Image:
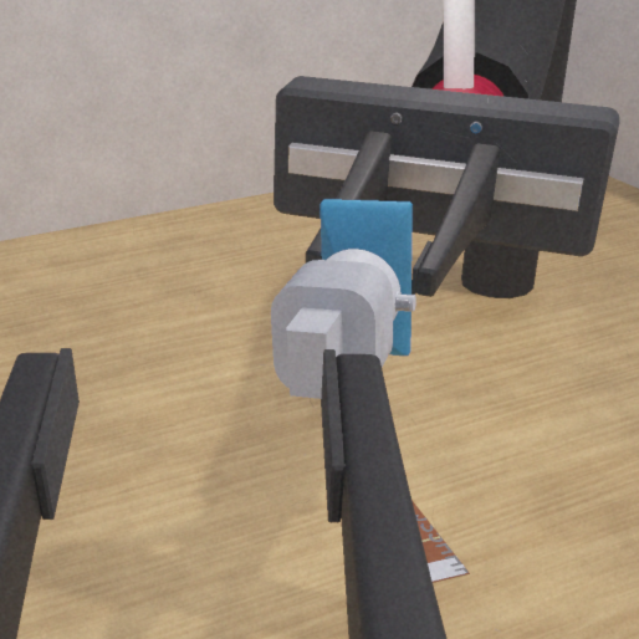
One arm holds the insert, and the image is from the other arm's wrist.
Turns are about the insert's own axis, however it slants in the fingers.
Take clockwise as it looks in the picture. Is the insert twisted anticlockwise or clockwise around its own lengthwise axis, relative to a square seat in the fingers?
Anticlockwise
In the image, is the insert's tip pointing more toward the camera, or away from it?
Toward
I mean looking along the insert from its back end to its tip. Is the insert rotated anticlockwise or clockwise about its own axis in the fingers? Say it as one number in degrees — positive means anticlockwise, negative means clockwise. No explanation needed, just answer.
-6
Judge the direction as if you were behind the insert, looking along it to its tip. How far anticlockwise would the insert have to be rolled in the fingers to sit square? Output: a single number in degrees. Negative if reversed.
6
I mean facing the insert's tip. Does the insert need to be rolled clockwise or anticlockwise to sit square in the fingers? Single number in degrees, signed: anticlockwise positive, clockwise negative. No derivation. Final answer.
-6
